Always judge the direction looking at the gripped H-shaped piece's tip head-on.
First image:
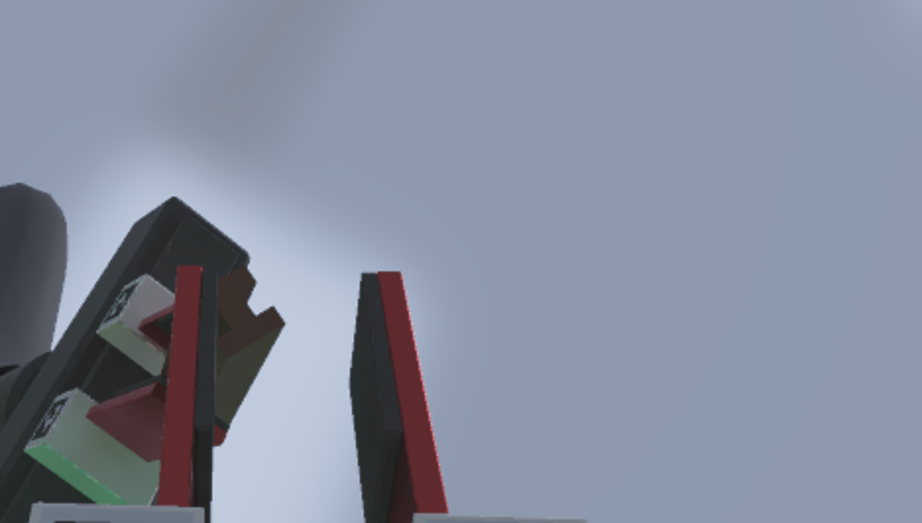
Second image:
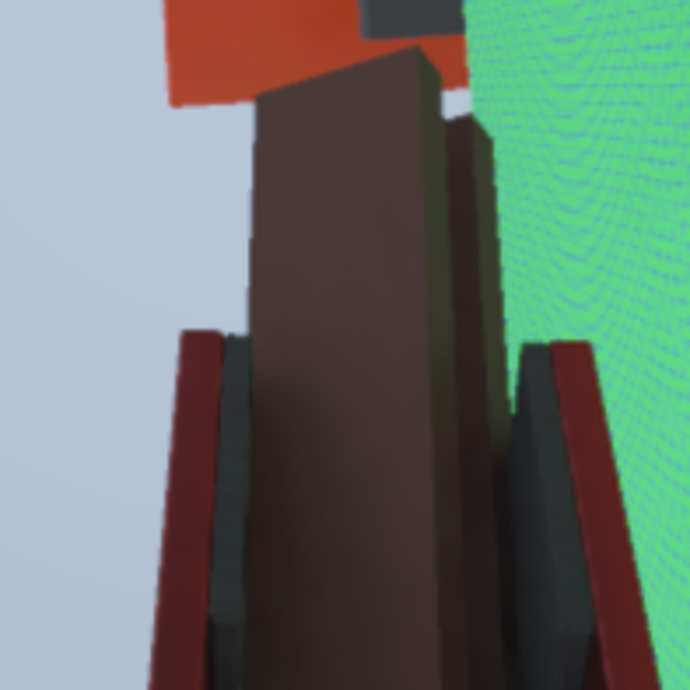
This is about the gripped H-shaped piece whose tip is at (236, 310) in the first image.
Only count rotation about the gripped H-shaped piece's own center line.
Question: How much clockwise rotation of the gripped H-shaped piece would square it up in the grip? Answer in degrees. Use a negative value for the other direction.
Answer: -30
